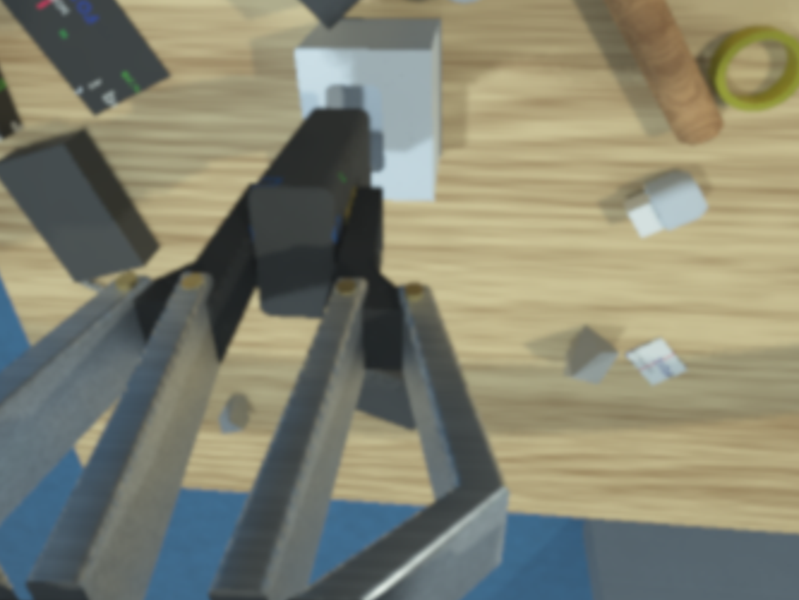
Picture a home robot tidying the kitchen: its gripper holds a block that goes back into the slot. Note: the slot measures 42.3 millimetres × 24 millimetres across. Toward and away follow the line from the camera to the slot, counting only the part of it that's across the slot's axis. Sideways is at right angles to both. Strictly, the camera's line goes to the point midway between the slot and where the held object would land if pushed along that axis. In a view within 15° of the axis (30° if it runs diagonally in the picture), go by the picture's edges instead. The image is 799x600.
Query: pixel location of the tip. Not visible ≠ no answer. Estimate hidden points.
(341, 158)

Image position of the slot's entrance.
(355, 130)

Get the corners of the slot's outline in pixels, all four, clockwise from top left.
(323, 84), (380, 85), (385, 173), (332, 171)

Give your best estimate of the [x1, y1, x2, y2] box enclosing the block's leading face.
[311, 108, 370, 206]

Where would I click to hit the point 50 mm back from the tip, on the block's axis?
(307, 229)

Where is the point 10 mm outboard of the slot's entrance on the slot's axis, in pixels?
(350, 140)

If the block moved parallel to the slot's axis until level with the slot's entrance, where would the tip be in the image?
(360, 118)

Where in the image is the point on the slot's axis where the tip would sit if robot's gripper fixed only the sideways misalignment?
(336, 171)

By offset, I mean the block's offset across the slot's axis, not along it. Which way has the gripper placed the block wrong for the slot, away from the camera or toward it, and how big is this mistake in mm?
Toward the camera, 6.2 mm.

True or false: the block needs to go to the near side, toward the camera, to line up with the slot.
False

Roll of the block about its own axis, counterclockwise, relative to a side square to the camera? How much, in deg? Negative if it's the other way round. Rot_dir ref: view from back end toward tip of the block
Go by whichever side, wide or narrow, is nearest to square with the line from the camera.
+25

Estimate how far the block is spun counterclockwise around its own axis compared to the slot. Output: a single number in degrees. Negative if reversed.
-2

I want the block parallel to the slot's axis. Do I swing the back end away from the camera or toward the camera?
away
